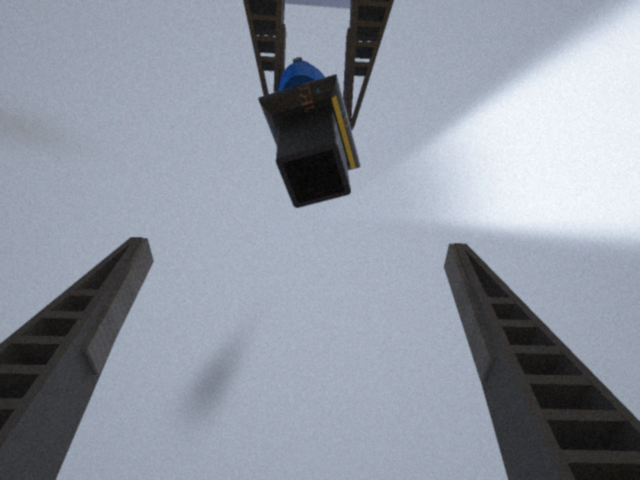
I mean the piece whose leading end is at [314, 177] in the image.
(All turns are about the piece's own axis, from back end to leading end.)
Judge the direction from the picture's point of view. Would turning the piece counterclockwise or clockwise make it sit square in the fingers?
clockwise
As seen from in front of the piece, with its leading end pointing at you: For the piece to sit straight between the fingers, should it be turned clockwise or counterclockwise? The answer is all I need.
clockwise
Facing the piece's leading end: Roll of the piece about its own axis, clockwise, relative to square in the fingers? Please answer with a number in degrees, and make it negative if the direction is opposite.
-19
